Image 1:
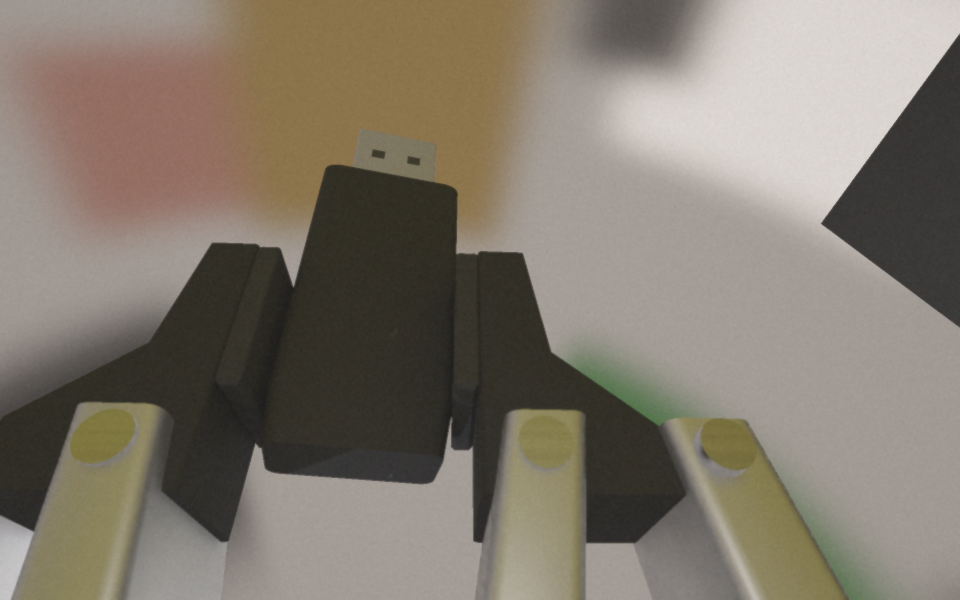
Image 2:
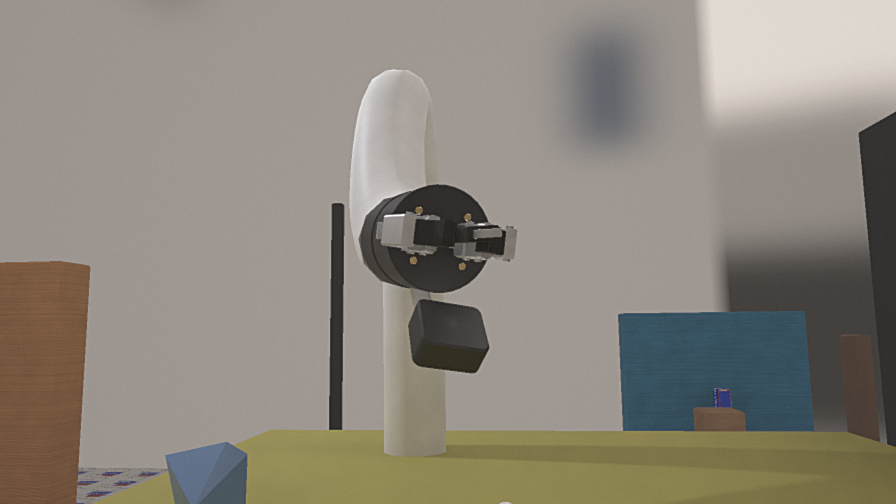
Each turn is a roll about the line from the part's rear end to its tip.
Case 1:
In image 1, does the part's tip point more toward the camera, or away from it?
Away
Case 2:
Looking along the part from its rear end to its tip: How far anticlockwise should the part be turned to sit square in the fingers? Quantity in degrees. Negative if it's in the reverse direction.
11
